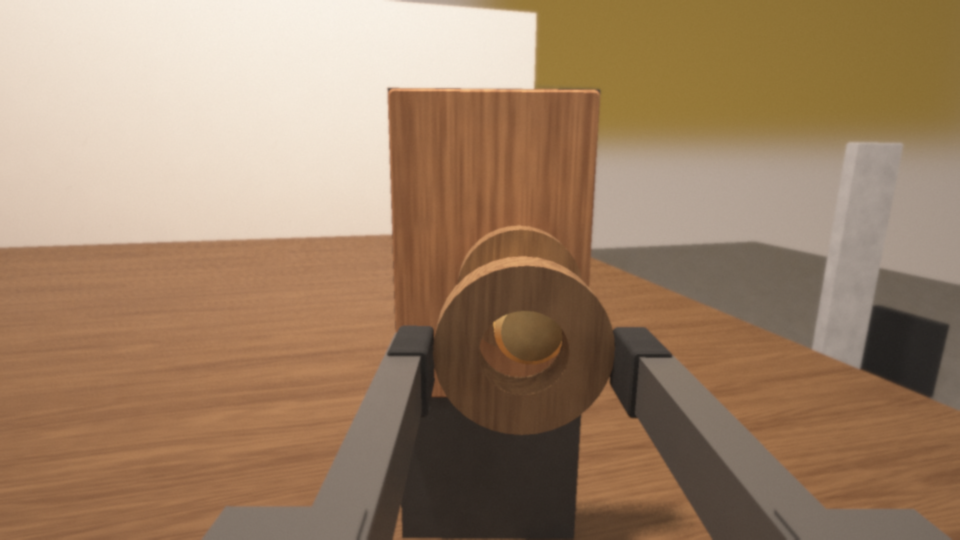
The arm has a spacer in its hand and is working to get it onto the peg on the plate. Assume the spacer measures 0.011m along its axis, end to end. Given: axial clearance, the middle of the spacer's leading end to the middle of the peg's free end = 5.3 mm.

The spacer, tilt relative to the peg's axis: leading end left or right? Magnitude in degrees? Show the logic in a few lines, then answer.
Leading end at [520, 338]
10 mm back along its center line: [523, 352]
If it were straight, that would be at [523, 351]
The difference has a component of 0.0 px left
At about 3.68 px/mm, that's 0.0 / 3.68 = 0.0 mm
Its rear end leans asin(0.0 / 10) = 0° that way
Answer: 0°
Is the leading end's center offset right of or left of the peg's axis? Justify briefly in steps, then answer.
Leading end at [520, 338], peg at [532, 332]
Gap along the axis ≈ 5.3 mm
Pushed straight on, it lands at [518, 331]
Its miss has a component of 12.8 px left
Scale that way ≈ 3.31 px/mm
Offset = 12.8 / 3.31 = 3.9 mm
Answer: Left
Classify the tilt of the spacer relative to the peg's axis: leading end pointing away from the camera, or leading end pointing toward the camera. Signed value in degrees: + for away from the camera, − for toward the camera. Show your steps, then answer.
If it were straight, the spacer would be seen about 21° from end-on
It's seen about 23° from end-on
Its rear end leans 23 - 21 = 2° away from the camera, so its leading end points toward the camera
Answer: -2
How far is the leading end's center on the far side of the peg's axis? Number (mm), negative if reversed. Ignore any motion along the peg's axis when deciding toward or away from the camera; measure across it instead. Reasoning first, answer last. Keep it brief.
Leading end at [520, 338], peg at [532, 332]
Gap along the axis ≈ 5.3 mm
Pushed straight on, it lands at [518, 331]
Its miss has a component of 3.5 px toward the camera
Scale that way ≈ 3.12 px/mm
Offset = 3.5 / 3.12 = 1.1 mm
Answer: -1.1
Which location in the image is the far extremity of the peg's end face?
[539, 360]
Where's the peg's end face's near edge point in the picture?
[524, 303]
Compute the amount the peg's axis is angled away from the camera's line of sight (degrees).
21°
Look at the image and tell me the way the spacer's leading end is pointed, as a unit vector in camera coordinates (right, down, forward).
[-0.01, -0.24, 0.97]
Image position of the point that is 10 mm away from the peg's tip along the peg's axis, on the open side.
[536, 344]
